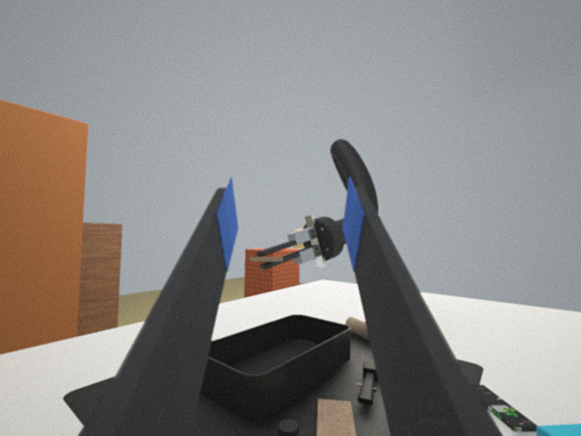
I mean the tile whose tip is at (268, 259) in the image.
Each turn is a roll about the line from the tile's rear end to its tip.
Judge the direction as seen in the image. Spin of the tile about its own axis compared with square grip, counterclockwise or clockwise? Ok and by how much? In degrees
Clockwise, 16°
